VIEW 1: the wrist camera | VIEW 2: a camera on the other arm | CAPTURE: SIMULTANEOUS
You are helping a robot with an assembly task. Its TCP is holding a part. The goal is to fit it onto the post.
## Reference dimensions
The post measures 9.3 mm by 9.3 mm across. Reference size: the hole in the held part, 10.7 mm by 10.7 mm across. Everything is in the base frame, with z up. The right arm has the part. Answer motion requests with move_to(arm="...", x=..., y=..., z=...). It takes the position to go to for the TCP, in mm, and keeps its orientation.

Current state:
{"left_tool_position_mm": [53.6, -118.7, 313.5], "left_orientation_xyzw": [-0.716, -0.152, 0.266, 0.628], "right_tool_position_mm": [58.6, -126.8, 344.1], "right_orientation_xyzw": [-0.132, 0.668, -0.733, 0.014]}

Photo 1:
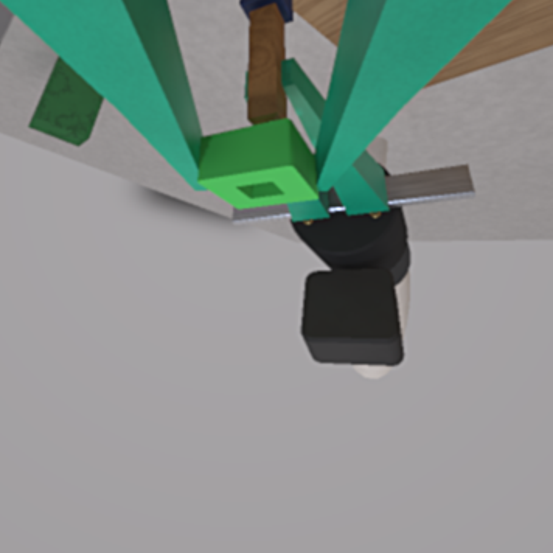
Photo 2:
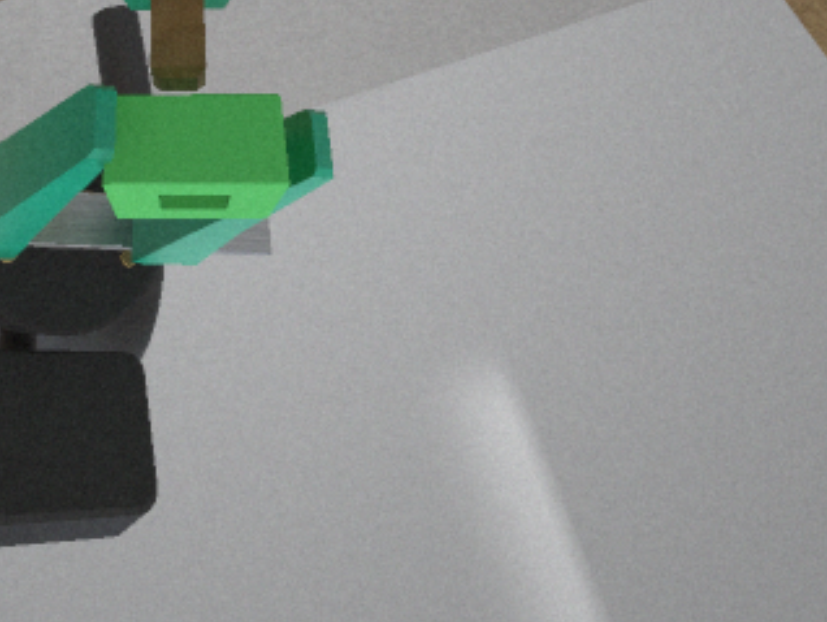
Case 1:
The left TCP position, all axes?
[53.6, -118.7, 313.5]
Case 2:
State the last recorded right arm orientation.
[-0.132, 0.668, -0.733, 0.014]
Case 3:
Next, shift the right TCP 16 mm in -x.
move_to(arm="right", x=42.6, y=-126.8, z=344.1)
